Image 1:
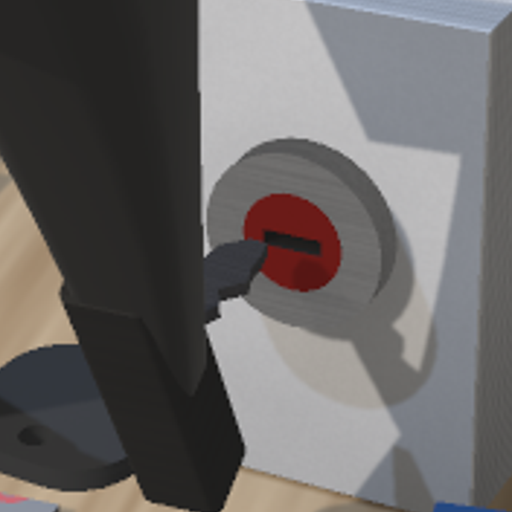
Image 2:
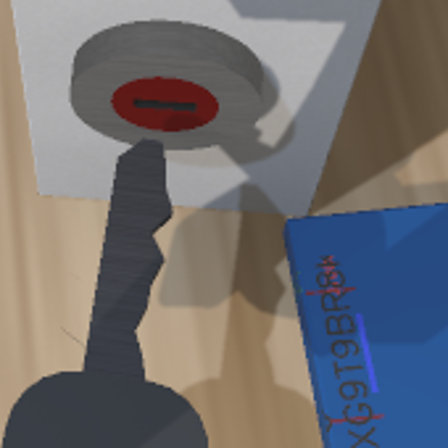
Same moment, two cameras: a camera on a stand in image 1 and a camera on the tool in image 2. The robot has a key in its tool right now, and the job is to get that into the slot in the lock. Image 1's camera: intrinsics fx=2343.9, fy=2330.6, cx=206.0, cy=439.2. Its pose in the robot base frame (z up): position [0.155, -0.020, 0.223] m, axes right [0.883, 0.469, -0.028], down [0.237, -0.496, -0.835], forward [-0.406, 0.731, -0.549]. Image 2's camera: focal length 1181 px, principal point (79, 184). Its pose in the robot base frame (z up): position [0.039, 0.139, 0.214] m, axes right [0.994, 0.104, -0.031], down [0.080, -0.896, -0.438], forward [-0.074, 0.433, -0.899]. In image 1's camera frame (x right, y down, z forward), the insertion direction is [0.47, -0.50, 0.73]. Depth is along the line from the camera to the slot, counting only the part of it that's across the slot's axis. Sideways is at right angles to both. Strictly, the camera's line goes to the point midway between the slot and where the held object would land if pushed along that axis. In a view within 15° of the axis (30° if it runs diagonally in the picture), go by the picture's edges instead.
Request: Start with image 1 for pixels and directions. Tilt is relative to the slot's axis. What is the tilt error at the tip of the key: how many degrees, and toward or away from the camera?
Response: 3.7° toward the camera

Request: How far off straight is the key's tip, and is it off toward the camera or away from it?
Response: 3.7°, toward the camera

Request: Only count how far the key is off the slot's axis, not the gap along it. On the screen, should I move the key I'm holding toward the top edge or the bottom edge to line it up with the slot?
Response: bottom

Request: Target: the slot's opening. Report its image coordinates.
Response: (292, 242)

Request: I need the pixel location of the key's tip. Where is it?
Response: (259, 247)

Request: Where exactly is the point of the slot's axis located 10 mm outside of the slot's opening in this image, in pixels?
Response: (256, 277)

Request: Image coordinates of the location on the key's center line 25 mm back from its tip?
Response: (151, 343)

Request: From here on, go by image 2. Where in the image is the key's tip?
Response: (152, 143)

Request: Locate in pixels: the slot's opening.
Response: (164, 105)

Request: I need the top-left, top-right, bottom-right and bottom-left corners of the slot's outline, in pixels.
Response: (132, 98), (197, 103), (196, 111), (132, 107)

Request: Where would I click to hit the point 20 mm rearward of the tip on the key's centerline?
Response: (129, 293)

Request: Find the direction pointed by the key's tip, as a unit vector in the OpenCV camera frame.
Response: [0.16, -0.90, 0.40]

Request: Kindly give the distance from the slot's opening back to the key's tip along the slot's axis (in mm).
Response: 7.0 mm

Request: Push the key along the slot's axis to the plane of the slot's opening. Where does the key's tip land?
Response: (156, 94)

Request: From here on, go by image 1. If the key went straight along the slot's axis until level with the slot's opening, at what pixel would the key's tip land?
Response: (284, 223)

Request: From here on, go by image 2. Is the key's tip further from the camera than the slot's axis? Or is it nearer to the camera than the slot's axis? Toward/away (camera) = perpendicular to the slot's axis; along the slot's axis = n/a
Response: Nearer

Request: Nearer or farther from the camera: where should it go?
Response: farther
